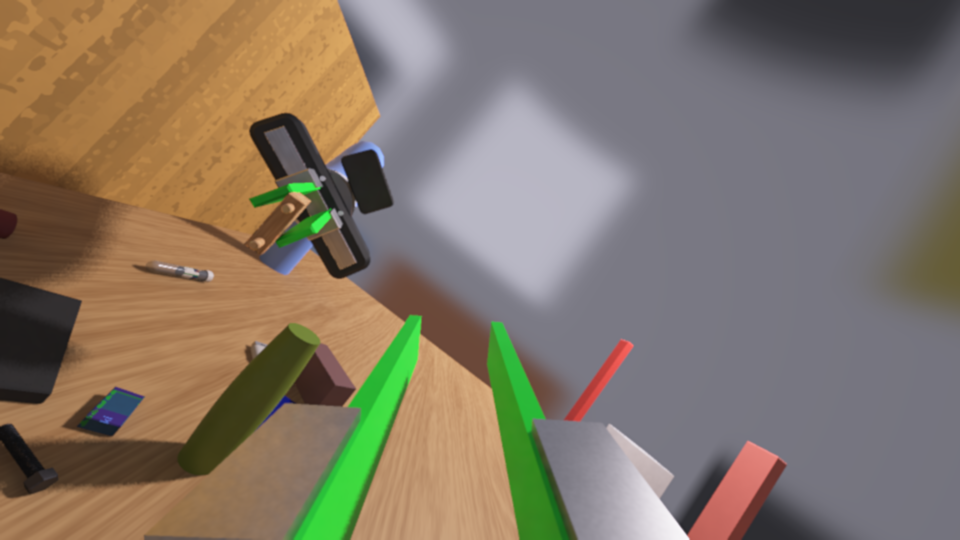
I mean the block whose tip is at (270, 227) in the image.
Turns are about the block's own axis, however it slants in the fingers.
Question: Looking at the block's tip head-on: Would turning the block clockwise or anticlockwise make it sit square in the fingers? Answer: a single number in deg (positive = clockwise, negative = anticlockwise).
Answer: 26
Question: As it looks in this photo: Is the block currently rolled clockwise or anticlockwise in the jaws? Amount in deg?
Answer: 26 degrees anticlockwise
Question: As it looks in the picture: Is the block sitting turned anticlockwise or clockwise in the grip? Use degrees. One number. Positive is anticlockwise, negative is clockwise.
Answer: 26
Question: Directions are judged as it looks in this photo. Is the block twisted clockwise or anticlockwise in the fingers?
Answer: Anticlockwise
